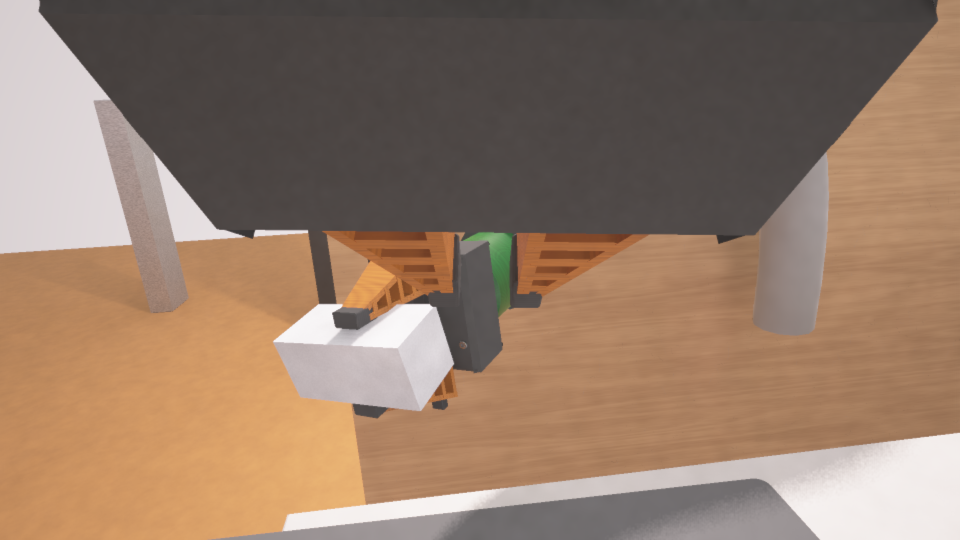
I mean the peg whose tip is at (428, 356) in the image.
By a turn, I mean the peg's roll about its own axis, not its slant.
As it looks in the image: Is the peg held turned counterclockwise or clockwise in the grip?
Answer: Counterclockwise
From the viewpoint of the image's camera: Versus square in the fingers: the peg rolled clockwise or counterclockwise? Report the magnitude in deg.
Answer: Counterclockwise, 11°
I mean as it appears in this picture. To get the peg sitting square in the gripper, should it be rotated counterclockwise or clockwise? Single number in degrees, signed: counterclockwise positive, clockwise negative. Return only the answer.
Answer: -11
